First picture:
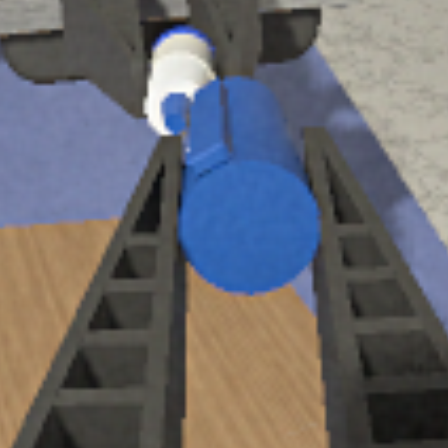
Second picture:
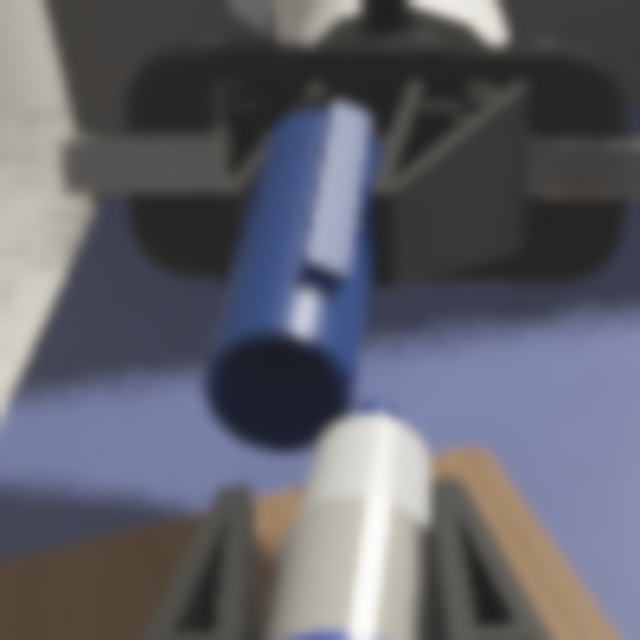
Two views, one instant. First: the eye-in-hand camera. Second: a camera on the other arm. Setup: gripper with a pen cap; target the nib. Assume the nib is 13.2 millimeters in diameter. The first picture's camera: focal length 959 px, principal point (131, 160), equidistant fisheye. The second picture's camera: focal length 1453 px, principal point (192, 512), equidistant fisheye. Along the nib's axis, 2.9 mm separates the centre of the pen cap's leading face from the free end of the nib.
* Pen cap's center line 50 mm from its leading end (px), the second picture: (317, 187)
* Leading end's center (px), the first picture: (237, 123)
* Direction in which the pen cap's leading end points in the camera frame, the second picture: [-0.16, 0.64, -0.75]
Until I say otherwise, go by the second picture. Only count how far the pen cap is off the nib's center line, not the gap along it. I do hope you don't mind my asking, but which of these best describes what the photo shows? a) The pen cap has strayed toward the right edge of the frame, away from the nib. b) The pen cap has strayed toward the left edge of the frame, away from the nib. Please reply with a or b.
b
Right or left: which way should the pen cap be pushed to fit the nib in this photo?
It should be pushed to the right.
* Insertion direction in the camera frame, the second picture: [-0.17, 0.58, -0.80]
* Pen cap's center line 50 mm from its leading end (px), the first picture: (247, 210)
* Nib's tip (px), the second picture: (377, 414)
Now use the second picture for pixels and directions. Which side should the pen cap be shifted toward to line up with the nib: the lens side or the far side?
the lens side
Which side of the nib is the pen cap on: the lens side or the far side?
the far side
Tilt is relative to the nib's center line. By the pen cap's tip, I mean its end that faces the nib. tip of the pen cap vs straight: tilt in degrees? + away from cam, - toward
+4°
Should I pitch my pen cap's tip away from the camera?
No.
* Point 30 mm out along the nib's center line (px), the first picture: (166, 182)
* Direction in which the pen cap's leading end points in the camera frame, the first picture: [0.08, -0.26, 0.96]
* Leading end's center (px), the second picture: (278, 395)
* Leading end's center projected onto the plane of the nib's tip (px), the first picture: (237, 119)
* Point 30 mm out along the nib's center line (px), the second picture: (393, 288)
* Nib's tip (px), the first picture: (175, 124)
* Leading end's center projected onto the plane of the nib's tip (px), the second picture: (274, 409)
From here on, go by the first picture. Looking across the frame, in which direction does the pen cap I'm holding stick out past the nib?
To the right.
